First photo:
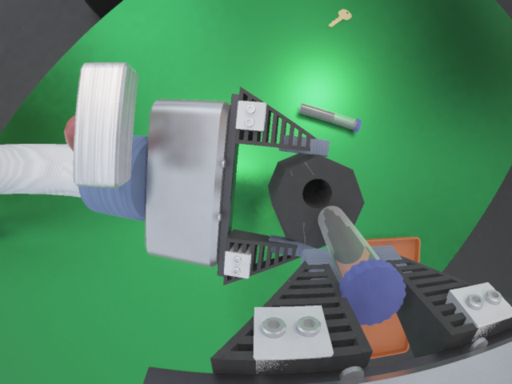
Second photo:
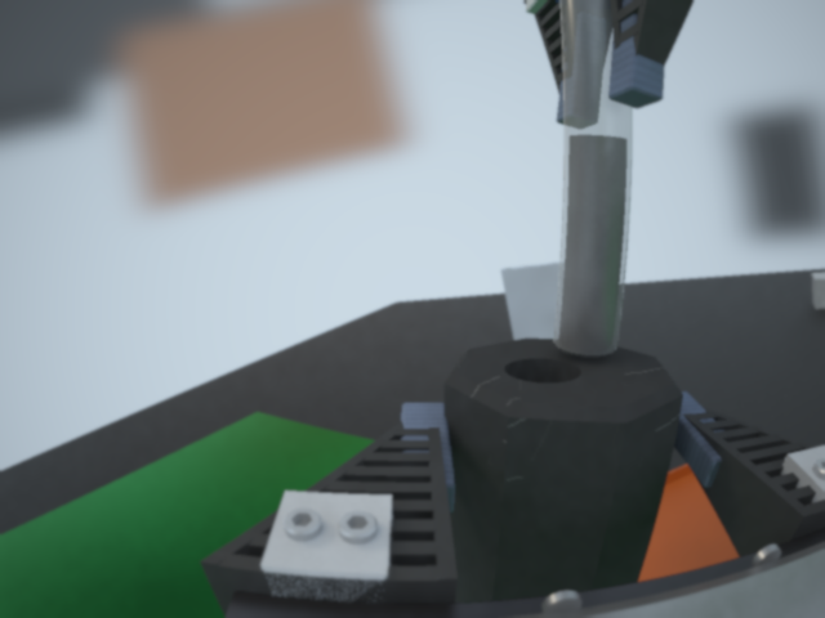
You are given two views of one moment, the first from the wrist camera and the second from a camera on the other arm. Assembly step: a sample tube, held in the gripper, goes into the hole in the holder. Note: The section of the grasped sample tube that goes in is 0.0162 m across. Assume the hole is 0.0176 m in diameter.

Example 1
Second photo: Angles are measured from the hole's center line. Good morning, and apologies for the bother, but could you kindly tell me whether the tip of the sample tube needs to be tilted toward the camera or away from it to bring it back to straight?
Toward
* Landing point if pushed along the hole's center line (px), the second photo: (584, 355)
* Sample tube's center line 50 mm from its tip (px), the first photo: (347, 248)
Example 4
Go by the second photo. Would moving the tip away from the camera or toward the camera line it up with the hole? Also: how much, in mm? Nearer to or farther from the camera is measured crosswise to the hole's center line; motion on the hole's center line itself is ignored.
Toward, 14.0 mm
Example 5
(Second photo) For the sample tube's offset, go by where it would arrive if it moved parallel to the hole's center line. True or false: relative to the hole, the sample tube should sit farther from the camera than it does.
False
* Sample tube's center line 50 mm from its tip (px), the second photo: (598, 141)
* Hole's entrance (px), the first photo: (317, 193)
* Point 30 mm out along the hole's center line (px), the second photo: (547, 235)
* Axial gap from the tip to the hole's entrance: 2.1 mm
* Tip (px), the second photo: (584, 346)
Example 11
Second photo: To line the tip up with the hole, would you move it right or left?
Left
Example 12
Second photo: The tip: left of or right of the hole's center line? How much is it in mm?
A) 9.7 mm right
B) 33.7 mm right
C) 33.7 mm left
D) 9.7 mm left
A
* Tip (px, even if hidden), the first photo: (331, 218)
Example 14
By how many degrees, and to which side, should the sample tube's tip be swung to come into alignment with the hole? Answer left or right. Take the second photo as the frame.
2 degrees, right
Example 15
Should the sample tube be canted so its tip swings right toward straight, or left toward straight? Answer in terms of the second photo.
Right
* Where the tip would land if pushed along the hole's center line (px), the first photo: (330, 218)
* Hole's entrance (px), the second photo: (542, 369)
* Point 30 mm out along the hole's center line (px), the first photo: (329, 204)
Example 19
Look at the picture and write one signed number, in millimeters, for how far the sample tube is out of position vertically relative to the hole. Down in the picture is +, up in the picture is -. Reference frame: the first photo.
+14.7 mm
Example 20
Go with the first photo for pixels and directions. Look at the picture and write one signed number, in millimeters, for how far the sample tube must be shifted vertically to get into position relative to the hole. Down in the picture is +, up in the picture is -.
-14.7 mm
